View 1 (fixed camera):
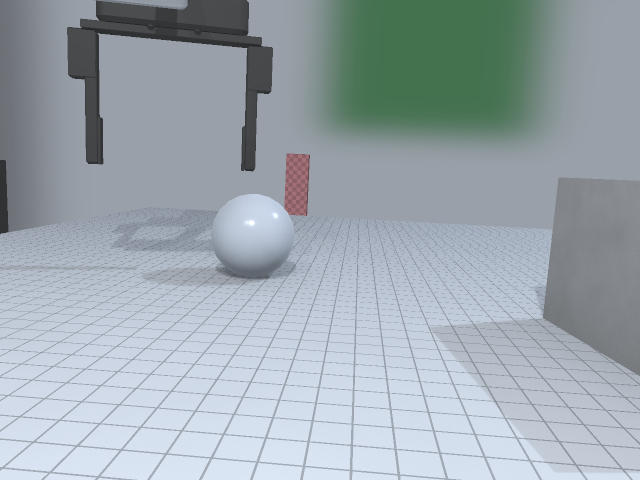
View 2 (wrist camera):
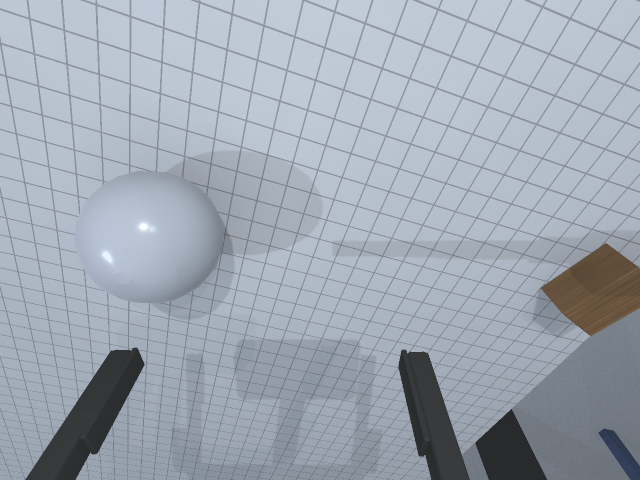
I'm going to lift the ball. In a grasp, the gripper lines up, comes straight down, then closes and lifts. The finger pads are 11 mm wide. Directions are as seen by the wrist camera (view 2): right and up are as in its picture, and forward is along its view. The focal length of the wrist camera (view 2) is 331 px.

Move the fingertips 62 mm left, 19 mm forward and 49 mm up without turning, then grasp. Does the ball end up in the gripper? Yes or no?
Yes

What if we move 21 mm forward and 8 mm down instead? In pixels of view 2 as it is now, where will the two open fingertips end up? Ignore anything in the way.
[165, 357] and [388, 359]

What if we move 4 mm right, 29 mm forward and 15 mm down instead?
[180, 364] and [392, 366]

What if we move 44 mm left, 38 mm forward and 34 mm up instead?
[96, 267] and [298, 268]
